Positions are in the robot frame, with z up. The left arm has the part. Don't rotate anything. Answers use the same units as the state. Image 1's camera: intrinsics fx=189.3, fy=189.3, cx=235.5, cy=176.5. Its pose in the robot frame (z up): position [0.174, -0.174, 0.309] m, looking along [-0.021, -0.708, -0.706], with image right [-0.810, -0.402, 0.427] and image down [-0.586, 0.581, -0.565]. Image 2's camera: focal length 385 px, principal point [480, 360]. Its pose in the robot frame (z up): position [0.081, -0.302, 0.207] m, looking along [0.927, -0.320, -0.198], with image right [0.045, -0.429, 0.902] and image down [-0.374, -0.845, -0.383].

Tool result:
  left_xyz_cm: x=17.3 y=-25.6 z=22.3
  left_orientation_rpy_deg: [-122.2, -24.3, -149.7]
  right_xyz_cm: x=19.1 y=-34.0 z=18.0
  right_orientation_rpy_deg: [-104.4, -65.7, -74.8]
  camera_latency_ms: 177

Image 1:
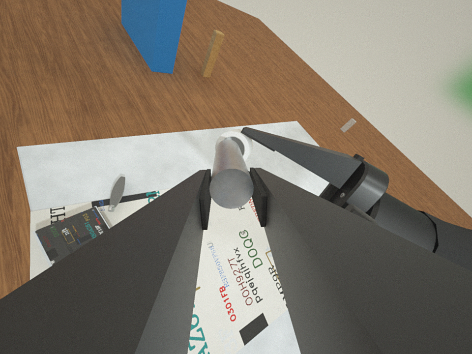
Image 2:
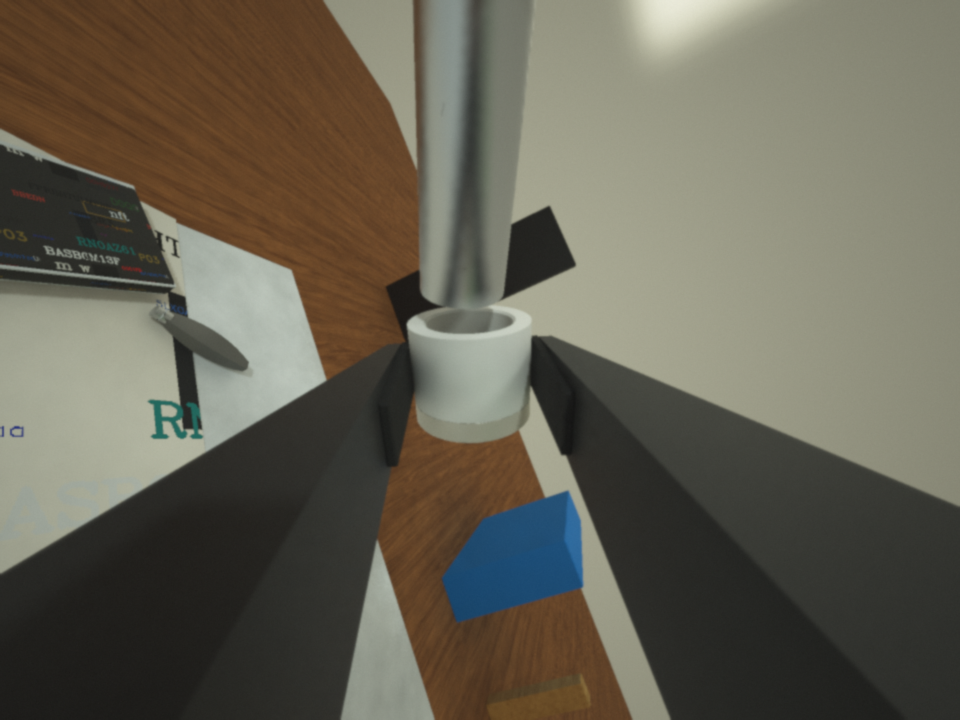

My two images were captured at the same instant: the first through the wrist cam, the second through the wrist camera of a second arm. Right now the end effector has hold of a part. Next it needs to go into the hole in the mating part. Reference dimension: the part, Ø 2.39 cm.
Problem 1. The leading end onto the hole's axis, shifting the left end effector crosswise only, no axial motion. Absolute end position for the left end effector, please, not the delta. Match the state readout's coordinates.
x=17.2 y=-25.7 z=22.5
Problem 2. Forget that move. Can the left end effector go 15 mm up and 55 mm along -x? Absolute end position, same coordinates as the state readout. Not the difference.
x=11.8 y=-25.6 z=23.8
